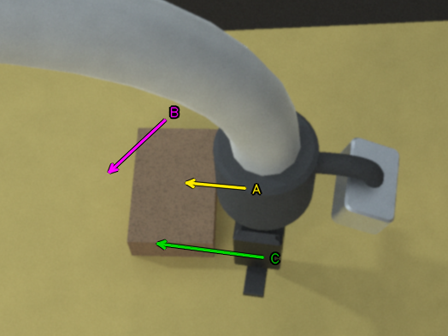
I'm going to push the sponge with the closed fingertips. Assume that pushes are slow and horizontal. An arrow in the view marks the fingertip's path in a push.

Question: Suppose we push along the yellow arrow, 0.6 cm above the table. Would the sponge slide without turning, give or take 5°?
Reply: No.
